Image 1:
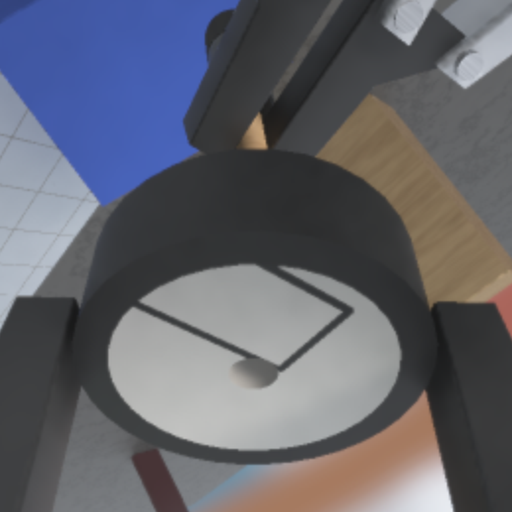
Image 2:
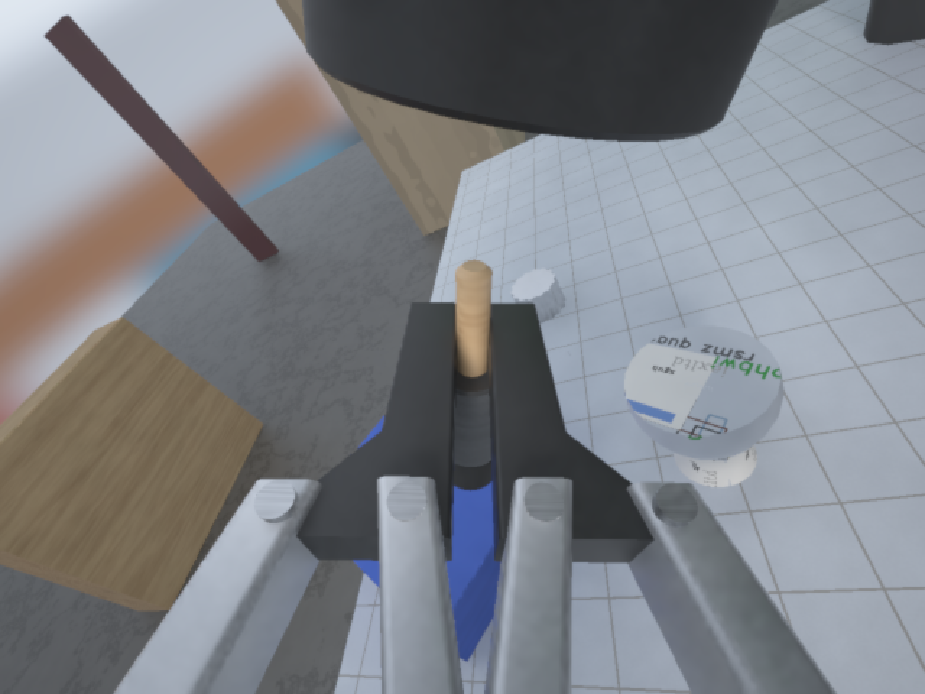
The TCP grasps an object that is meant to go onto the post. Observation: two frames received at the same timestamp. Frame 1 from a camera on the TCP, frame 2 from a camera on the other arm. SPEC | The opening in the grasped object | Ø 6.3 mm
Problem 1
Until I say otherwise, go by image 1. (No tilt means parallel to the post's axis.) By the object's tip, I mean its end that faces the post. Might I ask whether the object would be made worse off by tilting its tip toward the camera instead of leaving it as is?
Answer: No
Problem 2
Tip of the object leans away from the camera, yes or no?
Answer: Yes
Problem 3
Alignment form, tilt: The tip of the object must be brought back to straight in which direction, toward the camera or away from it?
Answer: The tip must be brought back 5° toward the camera.
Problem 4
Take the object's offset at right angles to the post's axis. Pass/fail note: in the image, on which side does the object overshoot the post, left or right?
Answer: Left
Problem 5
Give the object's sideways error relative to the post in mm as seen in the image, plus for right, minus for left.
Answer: -3.0 mm
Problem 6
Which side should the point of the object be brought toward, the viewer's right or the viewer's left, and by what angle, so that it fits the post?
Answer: The viewer's left, 5°
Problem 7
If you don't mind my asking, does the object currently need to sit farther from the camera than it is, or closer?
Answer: farther
